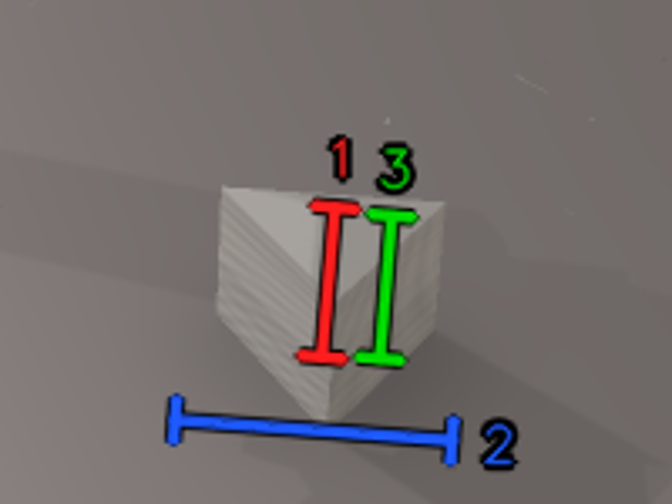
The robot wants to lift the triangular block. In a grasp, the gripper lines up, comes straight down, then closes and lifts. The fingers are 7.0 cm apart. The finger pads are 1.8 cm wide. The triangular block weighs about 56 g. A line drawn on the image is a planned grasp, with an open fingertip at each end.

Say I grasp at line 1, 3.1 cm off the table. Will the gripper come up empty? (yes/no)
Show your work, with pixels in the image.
Open fingertips: [321, 357] and [335, 207]
Way in: clear.
The fingers overlap it by 1.0 cm from their tips.
Width at the pads: 4.9 cm
Once gripped, the pads press on it head-on.
Weight: about 56 g
Center of mass: [329, 294], 0.8 cm horizontally from the middle of where it's gripped
The pads can hold that.
Answer: no
